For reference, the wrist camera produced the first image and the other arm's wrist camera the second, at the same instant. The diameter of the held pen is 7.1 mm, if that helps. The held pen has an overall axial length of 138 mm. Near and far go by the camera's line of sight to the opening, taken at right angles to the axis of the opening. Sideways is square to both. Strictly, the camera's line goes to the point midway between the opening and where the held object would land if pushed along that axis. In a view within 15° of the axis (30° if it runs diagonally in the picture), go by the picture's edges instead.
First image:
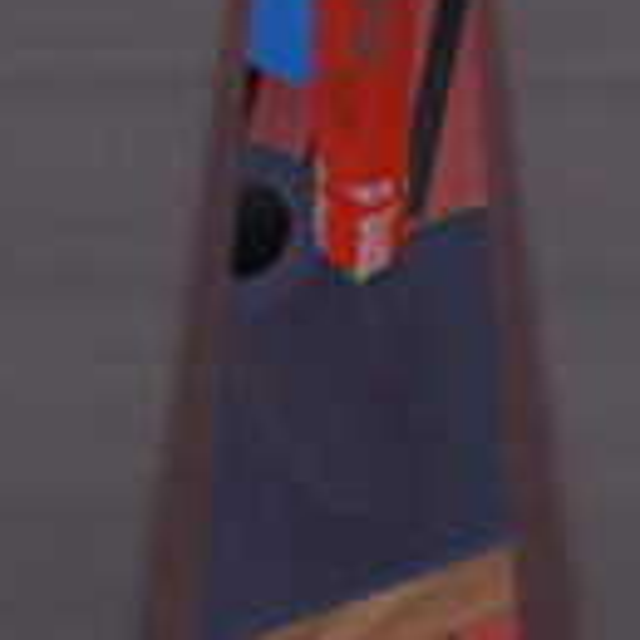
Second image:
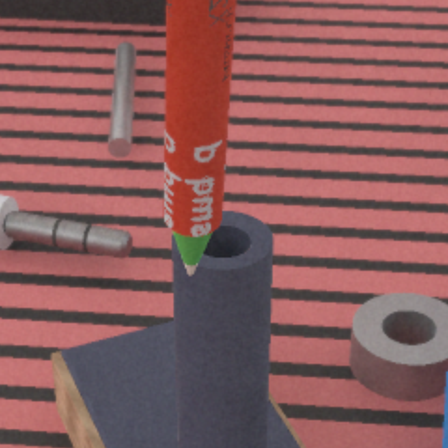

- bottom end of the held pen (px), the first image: (360, 277)
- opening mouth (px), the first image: (246, 226)
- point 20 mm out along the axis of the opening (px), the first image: (191, 123)
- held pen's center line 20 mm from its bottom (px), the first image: (361, 166)
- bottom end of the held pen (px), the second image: (190, 273)
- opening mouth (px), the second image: (222, 239)
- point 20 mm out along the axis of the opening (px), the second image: (222, 109)
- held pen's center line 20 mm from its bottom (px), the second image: (195, 155)
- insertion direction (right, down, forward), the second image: [0.01, 0.79, 0.62]
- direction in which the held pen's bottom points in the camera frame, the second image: [-0.04, 0.66, 0.75]
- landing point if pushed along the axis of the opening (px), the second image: (191, 290)
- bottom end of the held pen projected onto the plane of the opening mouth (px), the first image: (366, 290)

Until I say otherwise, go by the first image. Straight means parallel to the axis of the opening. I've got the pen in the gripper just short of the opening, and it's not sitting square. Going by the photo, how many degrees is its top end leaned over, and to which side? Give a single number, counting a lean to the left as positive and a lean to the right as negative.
-10°

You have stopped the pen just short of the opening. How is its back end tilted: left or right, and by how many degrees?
Right, 10°

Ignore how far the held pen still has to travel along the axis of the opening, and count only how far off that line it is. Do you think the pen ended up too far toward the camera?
Yes

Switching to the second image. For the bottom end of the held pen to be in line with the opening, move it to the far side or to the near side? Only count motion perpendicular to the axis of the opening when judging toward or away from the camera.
far side

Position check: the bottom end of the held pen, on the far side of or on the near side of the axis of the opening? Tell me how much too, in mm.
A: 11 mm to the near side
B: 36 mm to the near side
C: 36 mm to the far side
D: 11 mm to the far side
A

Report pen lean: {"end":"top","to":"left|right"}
{"end":"top","to":"right"}

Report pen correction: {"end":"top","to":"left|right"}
{"end":"top","to":"left"}
